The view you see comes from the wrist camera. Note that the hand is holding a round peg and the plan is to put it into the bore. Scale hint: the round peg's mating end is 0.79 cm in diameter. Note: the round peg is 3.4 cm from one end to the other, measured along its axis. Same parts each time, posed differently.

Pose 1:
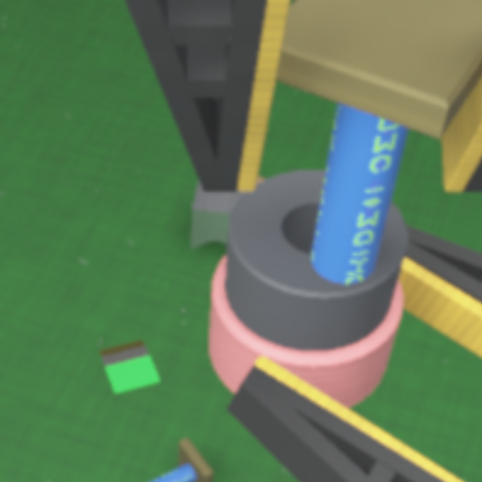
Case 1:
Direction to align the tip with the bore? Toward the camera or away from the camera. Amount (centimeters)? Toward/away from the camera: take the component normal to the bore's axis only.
0.54 cm away
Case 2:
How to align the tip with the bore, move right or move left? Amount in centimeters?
0.38 cm left
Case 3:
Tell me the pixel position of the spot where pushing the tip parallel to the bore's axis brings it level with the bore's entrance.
[342, 263]

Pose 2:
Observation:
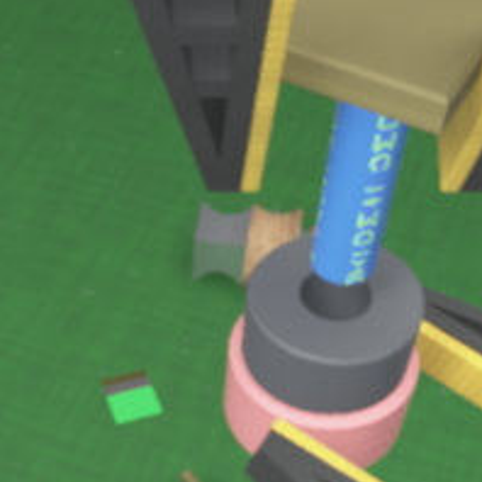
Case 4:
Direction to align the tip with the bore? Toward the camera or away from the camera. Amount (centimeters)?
0.03 cm away
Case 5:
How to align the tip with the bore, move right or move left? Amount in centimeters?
0.01 cm left
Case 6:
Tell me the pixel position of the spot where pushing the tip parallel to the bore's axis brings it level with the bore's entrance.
[336, 295]

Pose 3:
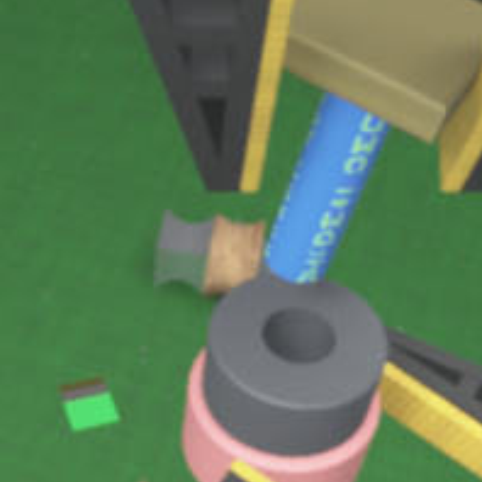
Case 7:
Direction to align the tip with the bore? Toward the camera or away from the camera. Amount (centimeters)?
0.55 cm toward
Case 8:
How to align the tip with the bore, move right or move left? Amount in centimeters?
0.26 cm right
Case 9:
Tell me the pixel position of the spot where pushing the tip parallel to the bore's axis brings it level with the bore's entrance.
[286, 299]

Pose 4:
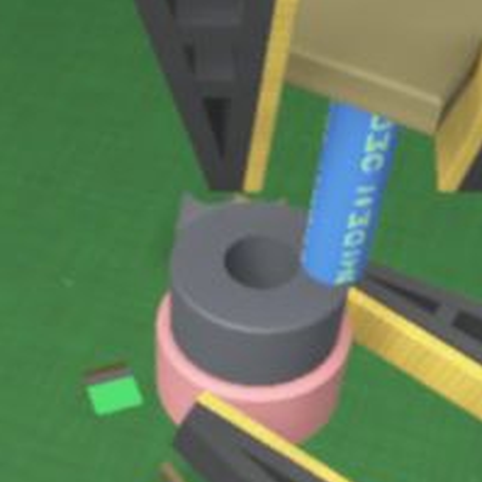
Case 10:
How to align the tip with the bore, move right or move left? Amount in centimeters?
0.88 cm left
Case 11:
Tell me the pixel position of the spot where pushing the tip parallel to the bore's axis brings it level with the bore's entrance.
[332, 265]

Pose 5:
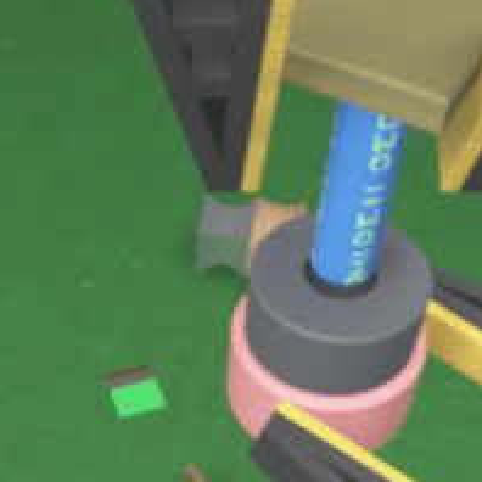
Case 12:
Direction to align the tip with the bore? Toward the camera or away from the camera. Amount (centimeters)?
0.00 cm
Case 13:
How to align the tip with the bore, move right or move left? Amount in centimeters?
0.00 cm
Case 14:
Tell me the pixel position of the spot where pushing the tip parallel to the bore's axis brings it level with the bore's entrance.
[341, 271]

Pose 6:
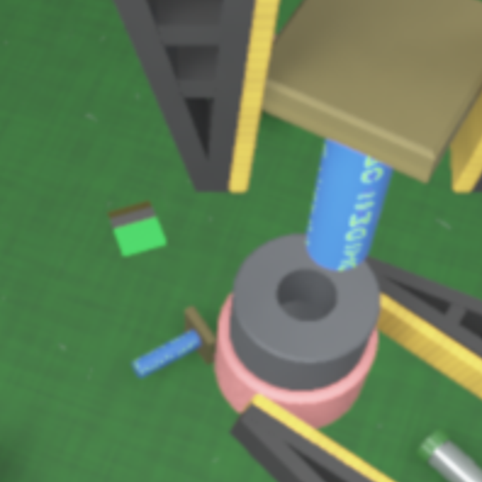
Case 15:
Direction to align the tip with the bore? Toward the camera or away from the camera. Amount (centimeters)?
0.95 cm away
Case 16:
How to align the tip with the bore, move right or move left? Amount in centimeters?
0.22 cm left
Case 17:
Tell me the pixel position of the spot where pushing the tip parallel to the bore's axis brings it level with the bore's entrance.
[307, 351]

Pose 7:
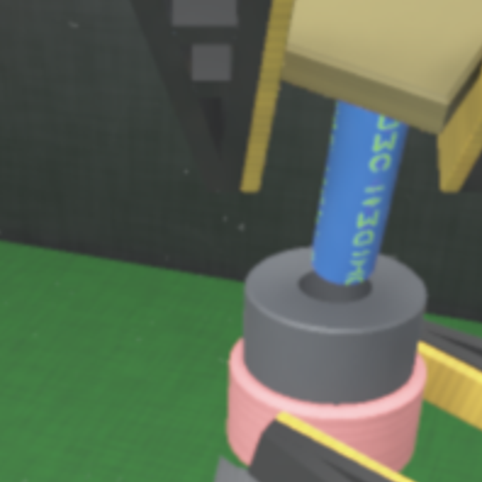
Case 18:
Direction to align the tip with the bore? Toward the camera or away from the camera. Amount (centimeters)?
0.15 cm away
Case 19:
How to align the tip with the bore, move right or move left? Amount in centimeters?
0.07 cm left
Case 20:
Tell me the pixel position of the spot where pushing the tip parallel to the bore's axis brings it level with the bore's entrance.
[339, 291]

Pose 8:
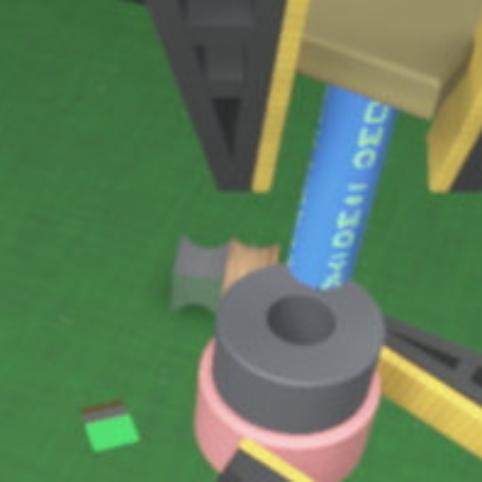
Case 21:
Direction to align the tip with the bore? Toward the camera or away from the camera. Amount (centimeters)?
0.35 cm away
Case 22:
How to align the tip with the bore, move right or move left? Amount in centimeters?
0.10 cm left
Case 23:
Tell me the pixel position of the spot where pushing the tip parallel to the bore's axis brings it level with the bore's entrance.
[304, 340]
